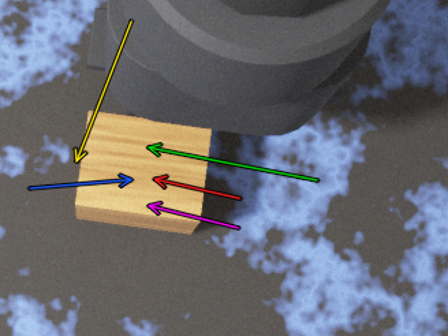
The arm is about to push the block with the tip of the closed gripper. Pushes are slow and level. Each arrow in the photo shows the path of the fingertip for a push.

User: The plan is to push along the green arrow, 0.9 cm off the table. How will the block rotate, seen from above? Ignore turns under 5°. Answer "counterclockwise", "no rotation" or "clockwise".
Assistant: counterclockwise

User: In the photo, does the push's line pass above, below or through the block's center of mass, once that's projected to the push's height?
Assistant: Above it

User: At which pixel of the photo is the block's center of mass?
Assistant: [141, 174]

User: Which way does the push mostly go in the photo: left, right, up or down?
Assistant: left
